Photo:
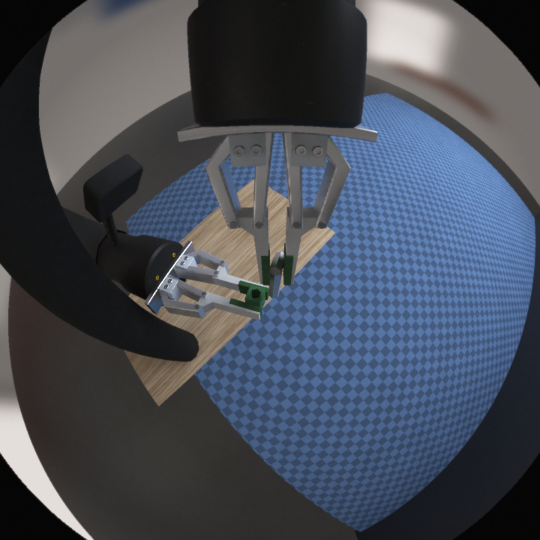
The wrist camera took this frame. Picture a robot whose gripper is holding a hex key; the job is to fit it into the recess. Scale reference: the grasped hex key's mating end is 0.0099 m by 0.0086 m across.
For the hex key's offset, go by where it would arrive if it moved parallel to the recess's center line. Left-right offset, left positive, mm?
-16.6 mm

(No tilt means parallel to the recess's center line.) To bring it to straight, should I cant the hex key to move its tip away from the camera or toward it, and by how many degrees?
Tip away from the camera, 3.7°

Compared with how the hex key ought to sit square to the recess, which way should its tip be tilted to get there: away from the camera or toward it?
Away from the camera

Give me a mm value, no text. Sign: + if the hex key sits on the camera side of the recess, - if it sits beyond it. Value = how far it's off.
4.2

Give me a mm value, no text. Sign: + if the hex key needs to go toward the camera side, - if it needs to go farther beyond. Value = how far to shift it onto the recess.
-4.2

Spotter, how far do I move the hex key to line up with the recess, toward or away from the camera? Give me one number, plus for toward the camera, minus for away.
-4.2 mm
